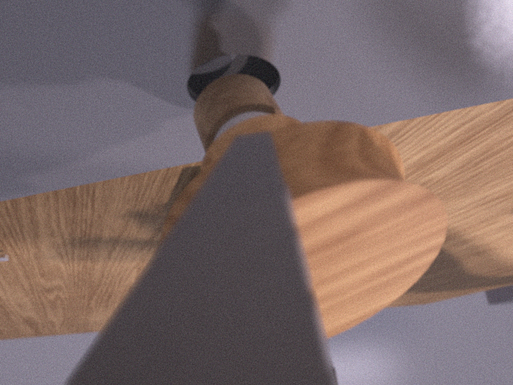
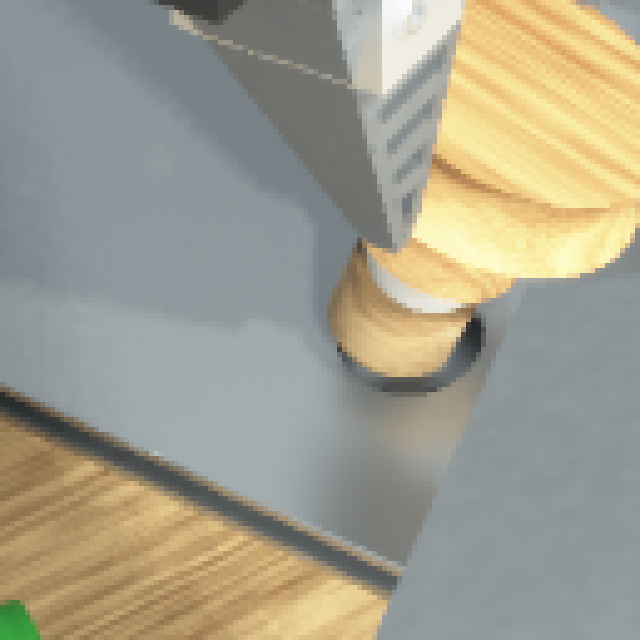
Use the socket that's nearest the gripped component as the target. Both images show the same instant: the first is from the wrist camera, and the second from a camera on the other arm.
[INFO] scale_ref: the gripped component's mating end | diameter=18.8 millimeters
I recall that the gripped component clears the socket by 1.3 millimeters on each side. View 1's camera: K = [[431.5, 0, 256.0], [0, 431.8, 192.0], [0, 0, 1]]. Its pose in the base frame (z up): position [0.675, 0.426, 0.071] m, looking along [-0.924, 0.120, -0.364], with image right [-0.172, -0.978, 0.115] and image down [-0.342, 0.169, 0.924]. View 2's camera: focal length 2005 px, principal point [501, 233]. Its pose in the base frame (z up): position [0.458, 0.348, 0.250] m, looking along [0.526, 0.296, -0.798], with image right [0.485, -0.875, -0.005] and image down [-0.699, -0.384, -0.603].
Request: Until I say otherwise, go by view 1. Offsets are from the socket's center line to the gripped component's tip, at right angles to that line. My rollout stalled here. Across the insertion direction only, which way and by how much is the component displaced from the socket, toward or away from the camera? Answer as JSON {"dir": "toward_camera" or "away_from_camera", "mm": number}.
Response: {"dir": "away_from_camera", "mm": 3.4}
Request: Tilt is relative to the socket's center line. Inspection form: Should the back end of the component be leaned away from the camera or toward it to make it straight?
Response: The back end should be leaned 21° away from the camera.
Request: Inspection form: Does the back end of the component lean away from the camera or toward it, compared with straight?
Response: The back end leans 21° toward the camera.
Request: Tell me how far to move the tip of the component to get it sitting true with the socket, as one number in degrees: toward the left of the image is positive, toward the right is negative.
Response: -12°
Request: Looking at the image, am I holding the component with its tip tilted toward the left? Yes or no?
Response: Yes
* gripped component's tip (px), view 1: [232, 108]
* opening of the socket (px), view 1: [234, 85]
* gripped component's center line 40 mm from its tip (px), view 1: [295, 240]
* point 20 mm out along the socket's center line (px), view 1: [243, 165]
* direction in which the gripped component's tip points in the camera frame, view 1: [-0.31, -0.69, 0.66]
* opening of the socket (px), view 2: [410, 331]
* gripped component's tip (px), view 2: [388, 328]
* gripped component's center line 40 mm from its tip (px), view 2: [494, 129]
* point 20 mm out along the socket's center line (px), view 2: [404, 248]
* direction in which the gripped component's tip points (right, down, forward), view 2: [-0.38, 0.67, 0.64]
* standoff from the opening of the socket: 3.8 mm
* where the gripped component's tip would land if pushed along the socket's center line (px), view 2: [389, 343]
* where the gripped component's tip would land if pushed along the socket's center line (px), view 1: [230, 94]
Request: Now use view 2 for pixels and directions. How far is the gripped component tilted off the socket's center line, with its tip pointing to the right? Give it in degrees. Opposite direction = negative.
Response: -23
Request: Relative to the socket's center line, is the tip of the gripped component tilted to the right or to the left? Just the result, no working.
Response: left
